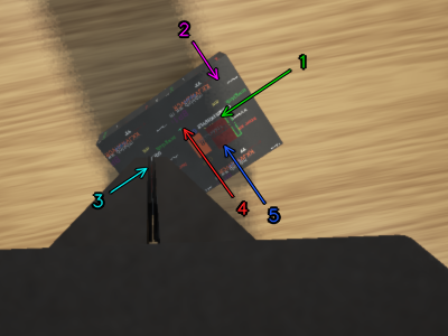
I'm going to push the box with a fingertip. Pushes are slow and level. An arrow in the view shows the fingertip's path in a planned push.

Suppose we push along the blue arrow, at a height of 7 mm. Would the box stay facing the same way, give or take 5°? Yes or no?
No
